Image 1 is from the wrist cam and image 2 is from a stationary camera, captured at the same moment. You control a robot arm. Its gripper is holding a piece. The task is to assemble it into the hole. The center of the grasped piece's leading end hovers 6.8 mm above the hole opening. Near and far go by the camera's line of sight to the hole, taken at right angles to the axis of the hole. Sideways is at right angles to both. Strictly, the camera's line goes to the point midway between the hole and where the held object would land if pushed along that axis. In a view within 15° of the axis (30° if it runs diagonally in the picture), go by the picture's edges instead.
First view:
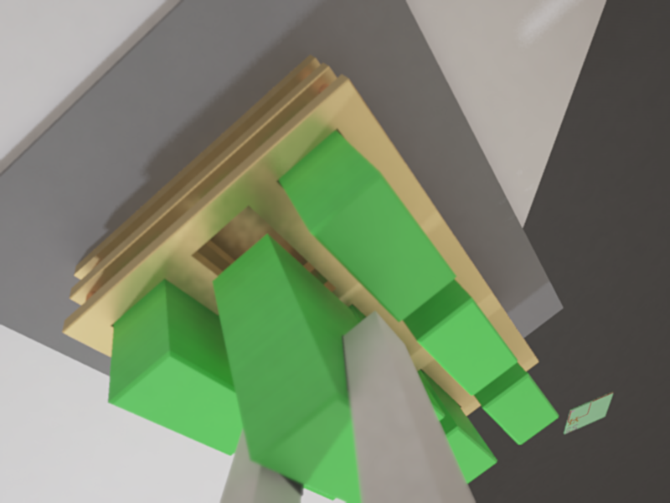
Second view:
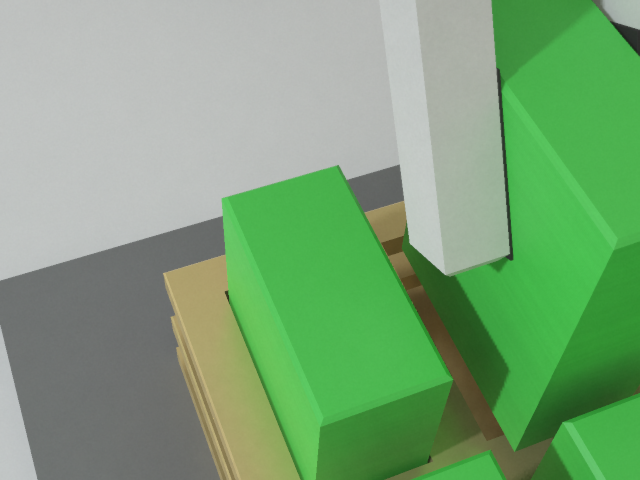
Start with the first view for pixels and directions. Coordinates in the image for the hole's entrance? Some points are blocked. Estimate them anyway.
[269, 273]
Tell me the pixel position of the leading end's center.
[286, 295]
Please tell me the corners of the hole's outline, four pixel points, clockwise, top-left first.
[190, 255], [248, 205], [336, 288], [287, 328]
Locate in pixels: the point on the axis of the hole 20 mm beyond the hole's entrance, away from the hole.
[284, 309]
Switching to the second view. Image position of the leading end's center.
[505, 327]
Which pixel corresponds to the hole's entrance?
[483, 317]
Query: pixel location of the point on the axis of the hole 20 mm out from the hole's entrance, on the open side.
[501, 262]
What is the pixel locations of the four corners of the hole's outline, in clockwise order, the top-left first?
[380, 242], [480, 211], [597, 399], [486, 441]
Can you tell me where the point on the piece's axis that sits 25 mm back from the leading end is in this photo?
[532, 254]
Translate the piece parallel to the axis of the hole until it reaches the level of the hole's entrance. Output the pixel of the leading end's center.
[499, 344]
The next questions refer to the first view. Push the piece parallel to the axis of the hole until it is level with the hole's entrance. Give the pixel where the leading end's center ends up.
[282, 283]
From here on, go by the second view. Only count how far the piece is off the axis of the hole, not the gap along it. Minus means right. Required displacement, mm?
4.8 mm
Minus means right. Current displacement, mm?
-4.8 mm
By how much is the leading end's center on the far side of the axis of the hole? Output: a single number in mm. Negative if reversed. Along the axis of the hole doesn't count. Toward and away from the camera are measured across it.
-4.9
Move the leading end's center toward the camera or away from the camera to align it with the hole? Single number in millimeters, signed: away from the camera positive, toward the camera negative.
4.9
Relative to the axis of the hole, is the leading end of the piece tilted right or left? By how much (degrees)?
0 deg
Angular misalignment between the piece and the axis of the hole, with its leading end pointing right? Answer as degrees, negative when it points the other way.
0
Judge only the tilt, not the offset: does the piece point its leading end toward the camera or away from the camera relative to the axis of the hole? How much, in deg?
0 deg
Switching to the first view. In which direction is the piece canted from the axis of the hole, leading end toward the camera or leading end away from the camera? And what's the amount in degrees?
0 deg
